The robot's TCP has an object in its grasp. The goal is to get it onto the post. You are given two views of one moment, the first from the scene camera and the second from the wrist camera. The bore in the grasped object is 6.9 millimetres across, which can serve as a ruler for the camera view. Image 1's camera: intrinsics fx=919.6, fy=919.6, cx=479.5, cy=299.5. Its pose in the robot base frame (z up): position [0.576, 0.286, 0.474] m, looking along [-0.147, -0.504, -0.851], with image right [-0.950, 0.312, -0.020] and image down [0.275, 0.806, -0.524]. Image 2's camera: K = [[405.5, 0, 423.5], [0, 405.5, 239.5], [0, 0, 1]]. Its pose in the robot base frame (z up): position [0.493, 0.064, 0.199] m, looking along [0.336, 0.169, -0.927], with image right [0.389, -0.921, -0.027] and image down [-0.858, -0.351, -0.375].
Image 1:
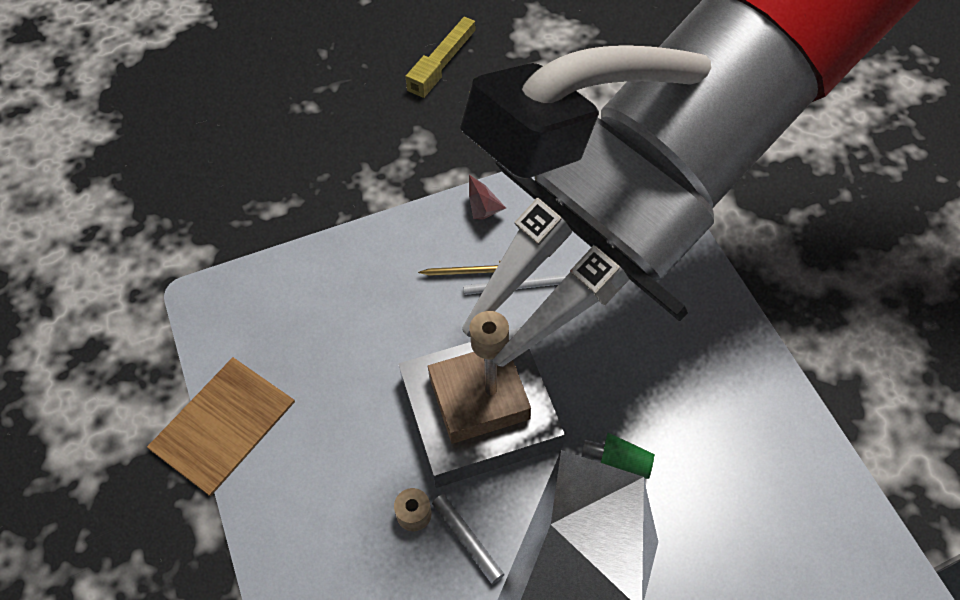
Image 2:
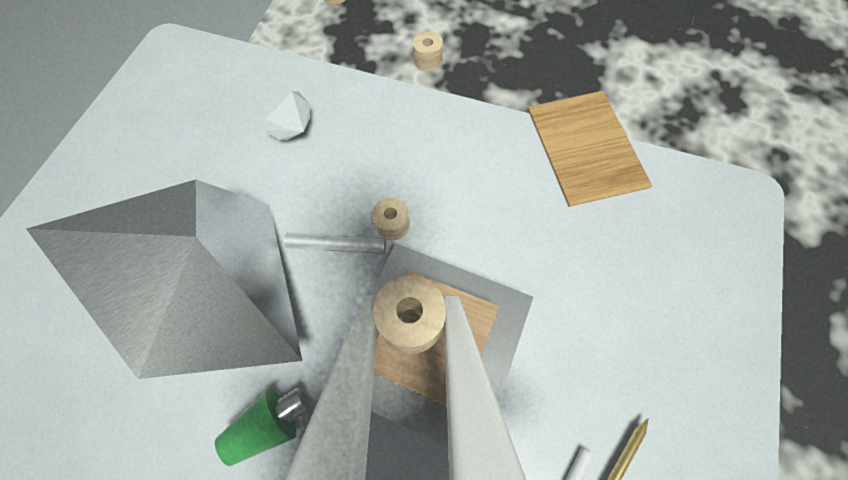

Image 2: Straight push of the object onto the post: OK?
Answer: Yes. It's lined up and straight, so slide it straight on.
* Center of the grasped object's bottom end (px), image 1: x=490, y=342
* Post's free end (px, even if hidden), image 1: x=490, y=346
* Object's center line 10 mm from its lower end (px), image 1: x=489, y=332
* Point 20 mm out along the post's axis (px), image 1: x=489, y=325
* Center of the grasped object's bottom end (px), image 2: x=411, y=320
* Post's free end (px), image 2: x=411, y=323
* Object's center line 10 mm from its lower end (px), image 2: x=410, y=313
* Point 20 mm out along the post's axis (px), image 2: x=407, y=308
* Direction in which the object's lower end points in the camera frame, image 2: [0.00, 0.37, 0.93]
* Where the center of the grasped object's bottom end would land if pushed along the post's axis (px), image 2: x=411, y=322
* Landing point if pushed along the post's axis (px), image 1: x=490, y=346
